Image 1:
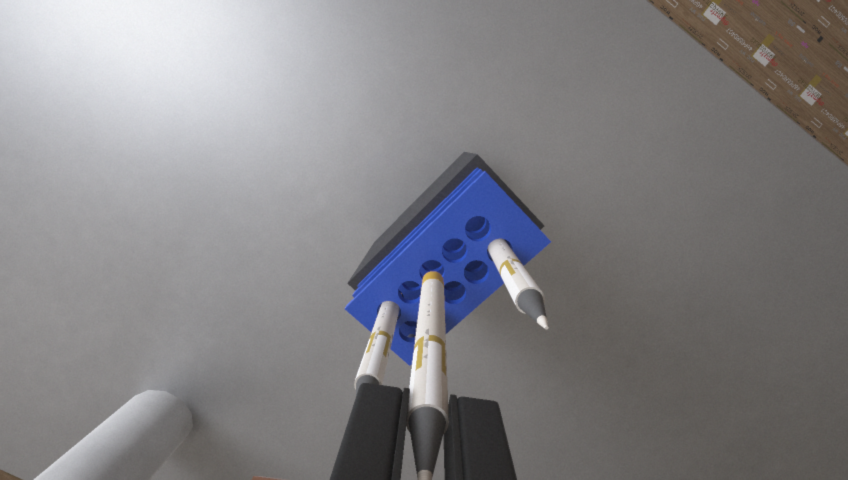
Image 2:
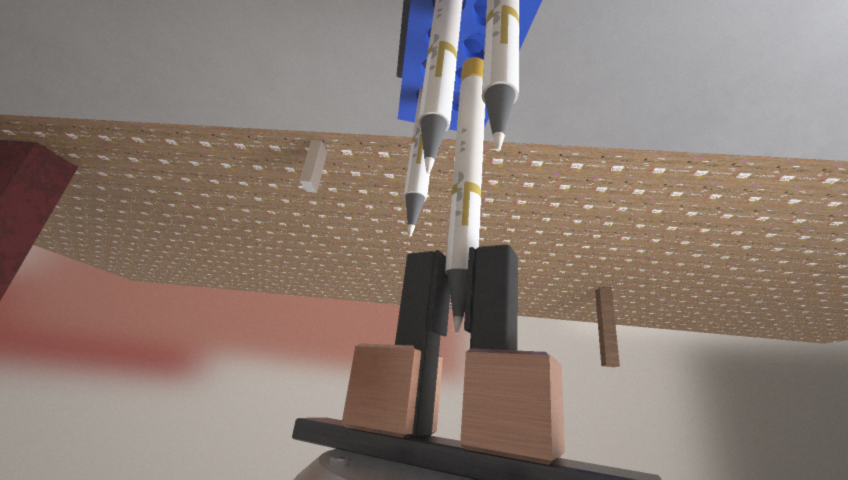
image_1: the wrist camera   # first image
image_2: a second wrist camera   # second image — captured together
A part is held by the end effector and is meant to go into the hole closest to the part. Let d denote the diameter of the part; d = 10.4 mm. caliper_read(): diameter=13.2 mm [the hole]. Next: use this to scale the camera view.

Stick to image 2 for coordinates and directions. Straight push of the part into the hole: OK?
Yes. It's lined up and straight, so slide it straight in.
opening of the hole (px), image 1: [431, 271]
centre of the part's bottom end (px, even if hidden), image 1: [433, 280]
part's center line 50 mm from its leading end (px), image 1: [430, 331]
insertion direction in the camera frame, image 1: [0.02, -0.26, 0.96]
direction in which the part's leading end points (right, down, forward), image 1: [0.02, -0.26, 0.97]
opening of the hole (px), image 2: [477, 47]
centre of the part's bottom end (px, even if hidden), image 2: [474, 66]
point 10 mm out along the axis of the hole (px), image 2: [476, 63]
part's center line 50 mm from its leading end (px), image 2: [468, 163]
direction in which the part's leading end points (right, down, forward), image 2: [0.09, -0.92, 0.39]
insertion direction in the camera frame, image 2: [0.10, -0.92, 0.39]
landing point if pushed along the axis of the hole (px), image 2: [475, 47]
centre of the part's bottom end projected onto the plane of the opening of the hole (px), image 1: [433, 272]
